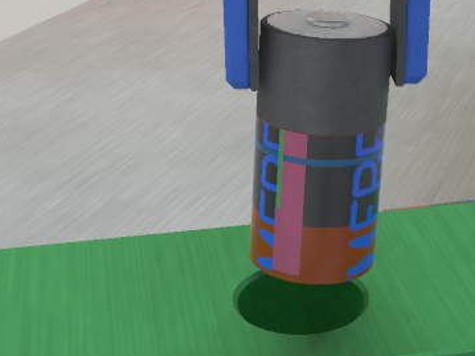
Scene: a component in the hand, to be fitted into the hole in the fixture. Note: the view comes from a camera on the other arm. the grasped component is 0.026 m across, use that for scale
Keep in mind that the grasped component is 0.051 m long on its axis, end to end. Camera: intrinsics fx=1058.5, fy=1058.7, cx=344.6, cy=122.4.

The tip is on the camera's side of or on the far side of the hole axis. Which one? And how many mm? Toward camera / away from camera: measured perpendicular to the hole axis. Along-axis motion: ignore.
4 mm to the far side
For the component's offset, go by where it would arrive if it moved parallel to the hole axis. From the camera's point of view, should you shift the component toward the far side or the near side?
The near side
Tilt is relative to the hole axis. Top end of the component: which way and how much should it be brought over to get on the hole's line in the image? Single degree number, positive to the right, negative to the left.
-3.5°
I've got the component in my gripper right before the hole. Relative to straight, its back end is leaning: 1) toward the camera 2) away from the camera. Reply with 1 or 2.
2
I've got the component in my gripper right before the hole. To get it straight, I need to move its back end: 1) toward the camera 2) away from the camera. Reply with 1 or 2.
1
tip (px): (311, 257)
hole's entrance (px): (301, 296)
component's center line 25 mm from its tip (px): (319, 144)
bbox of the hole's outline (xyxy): [237, 265, 364, 331]
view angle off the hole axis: 58.8°
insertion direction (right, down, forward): [-0.01, 0.93, 0.37]
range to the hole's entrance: 22.2 cm
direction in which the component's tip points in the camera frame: [-0.07, 0.95, 0.31]
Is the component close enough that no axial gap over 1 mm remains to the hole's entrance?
no
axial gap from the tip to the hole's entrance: 7 mm
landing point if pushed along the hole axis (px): (311, 285)
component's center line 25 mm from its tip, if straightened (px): (311, 147)
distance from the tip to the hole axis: 5 mm
